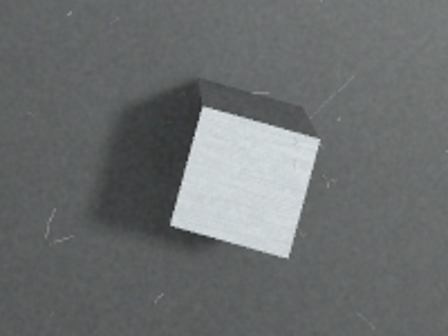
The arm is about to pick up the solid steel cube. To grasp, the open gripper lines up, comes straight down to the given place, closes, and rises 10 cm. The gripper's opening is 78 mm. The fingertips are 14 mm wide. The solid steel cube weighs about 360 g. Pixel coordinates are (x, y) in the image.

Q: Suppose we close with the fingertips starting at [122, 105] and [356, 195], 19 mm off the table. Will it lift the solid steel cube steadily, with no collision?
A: Yes.
